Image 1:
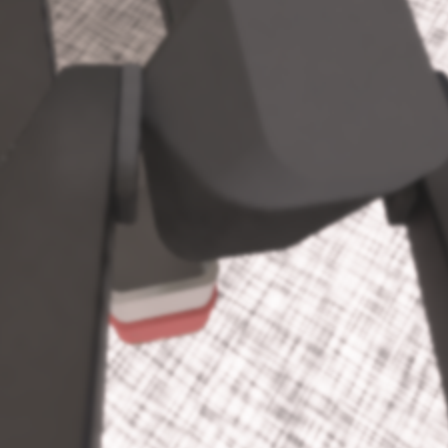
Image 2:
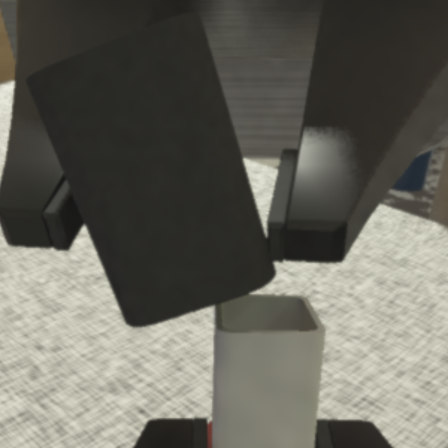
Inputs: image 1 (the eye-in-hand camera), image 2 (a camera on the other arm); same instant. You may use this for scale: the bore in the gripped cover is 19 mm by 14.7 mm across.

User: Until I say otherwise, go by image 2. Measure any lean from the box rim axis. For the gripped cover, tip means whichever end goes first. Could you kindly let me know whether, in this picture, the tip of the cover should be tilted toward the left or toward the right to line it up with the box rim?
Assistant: The tip should be tilted toward the left.
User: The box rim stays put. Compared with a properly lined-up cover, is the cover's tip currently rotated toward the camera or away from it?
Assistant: The tip is rotated 2.3° away from the camera.
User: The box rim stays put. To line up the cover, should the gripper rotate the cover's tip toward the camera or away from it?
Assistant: Rotate the tip 2.3° toward the camera.
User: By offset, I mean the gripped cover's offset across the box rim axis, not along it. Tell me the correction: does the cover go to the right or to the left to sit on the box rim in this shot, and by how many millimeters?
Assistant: To the right, 8.4 millimeters
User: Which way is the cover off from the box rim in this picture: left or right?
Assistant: left
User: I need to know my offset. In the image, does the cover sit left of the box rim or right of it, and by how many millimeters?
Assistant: Left of it, 8.4 mm
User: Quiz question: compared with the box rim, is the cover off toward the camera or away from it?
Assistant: Toward it
